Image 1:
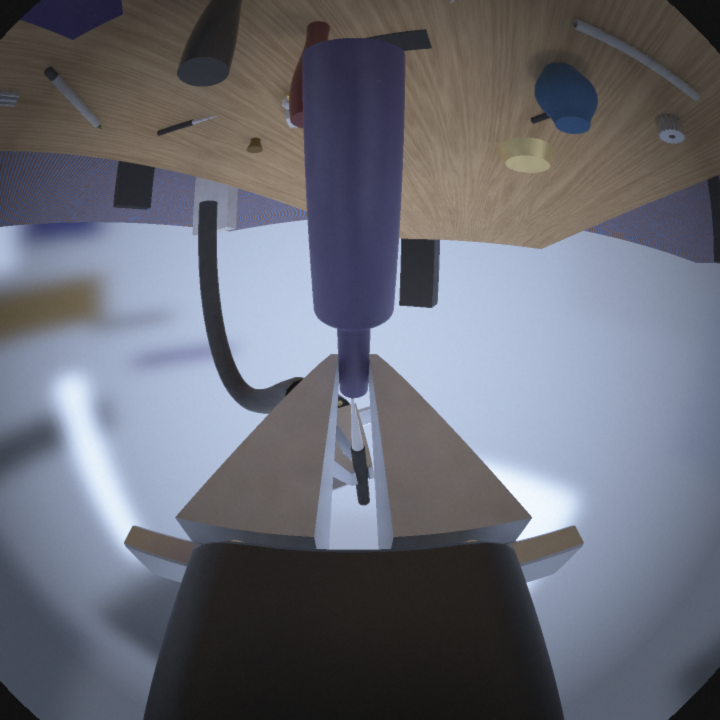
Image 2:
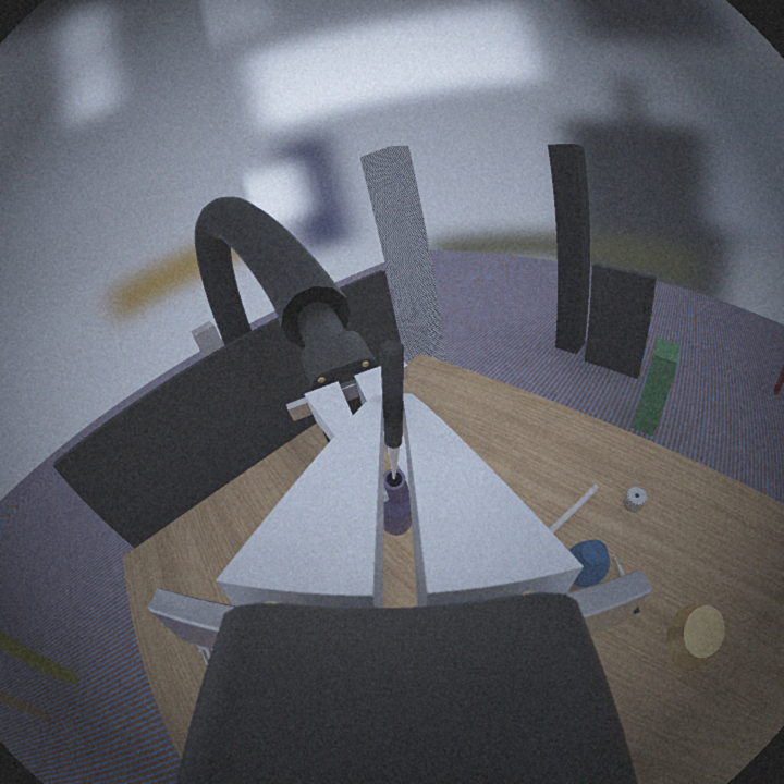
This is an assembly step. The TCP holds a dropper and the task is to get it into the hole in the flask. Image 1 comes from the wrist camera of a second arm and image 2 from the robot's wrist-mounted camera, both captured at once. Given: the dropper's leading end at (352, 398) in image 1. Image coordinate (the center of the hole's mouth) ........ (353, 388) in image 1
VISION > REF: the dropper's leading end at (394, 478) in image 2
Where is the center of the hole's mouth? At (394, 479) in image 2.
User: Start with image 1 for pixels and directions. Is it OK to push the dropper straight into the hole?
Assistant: No. Tilt the dropper's back end 4.9° left and 9.9° to the far side, pivoting on its tip. Move the dropper 2 mm to the near side. Then push it straight in.
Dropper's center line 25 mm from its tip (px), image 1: (356, 436)
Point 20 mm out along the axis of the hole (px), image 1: (353, 417)
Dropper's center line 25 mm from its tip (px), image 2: (393, 452)
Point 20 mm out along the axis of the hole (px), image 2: (393, 466)
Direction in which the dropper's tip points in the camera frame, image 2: [0.03, 0.70, 0.72]
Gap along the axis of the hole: 8 mm
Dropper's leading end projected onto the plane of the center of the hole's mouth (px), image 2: (394, 482)
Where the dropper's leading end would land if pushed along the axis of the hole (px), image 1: (352, 385)
